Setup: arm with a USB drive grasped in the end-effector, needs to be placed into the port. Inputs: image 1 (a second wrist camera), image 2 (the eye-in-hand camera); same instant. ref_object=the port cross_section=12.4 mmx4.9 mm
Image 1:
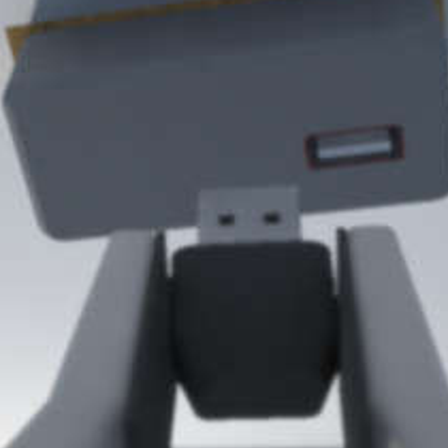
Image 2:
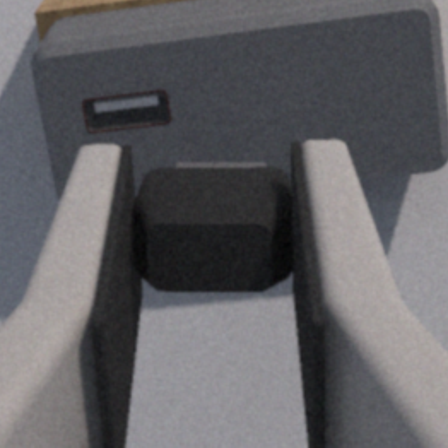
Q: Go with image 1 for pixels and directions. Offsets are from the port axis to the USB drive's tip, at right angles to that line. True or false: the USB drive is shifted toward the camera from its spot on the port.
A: True

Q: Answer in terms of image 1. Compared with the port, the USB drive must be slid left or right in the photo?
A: Right

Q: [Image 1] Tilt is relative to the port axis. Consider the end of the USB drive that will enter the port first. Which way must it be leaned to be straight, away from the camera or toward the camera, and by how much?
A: Away from the camera, 7°

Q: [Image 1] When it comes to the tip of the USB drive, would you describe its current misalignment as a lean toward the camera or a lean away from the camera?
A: Toward

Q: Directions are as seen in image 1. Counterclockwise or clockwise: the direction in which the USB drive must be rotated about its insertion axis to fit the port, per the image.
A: counterclockwise
